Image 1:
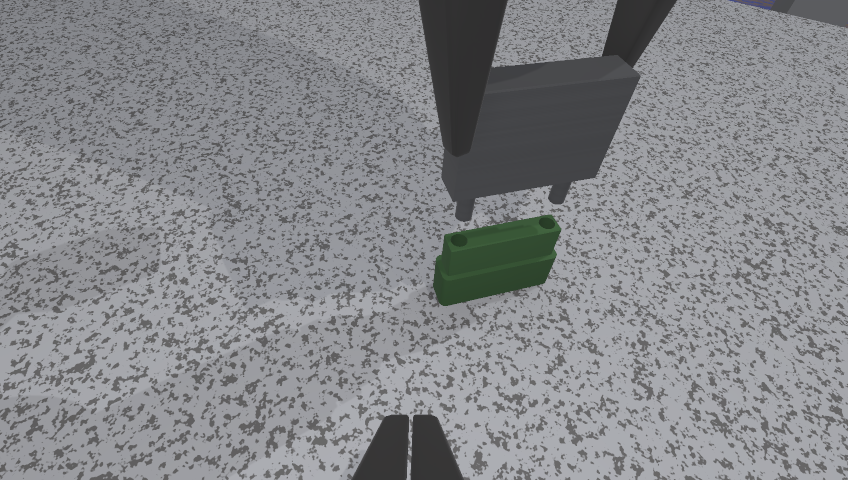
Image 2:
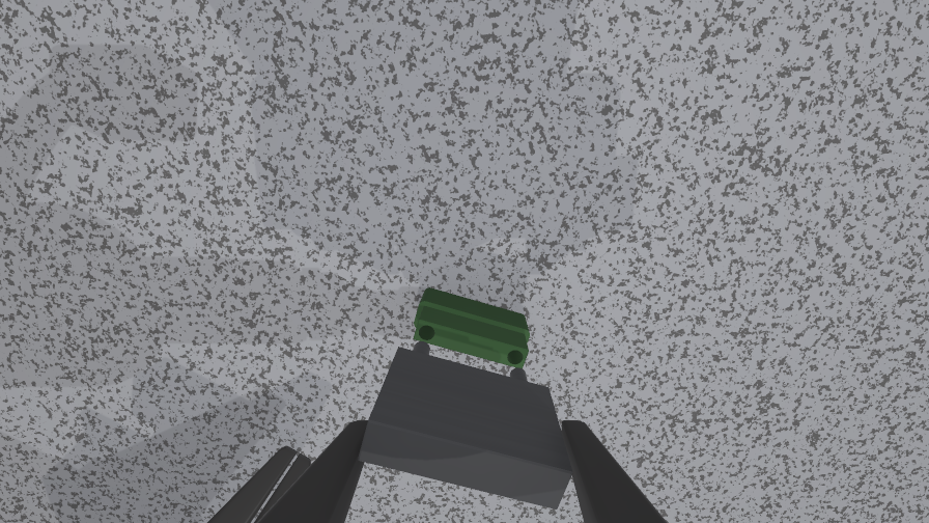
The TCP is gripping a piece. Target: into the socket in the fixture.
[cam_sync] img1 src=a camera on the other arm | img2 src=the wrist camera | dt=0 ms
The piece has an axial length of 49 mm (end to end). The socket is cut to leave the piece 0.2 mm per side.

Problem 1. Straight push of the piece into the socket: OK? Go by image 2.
Yes. It's lined up and straight, so guide it straight in.
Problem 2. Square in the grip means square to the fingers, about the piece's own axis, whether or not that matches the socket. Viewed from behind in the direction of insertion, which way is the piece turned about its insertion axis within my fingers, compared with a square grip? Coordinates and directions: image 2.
Clockwise
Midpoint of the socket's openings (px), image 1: [504, 231]
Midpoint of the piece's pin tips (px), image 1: [510, 208]
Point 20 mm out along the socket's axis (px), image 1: [515, 190]
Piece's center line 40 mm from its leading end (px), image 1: [539, 105]
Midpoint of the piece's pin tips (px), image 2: [470, 361]
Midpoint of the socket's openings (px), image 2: [471, 345]
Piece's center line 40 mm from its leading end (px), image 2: [467, 439]
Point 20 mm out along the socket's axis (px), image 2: [469, 372]
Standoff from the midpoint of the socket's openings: 12 mm
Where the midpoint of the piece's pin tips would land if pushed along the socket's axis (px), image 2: [471, 345]
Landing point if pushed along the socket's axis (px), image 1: [504, 231]
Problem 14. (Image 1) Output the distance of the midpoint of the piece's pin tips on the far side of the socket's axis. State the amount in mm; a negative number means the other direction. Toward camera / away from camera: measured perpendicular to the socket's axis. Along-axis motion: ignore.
0
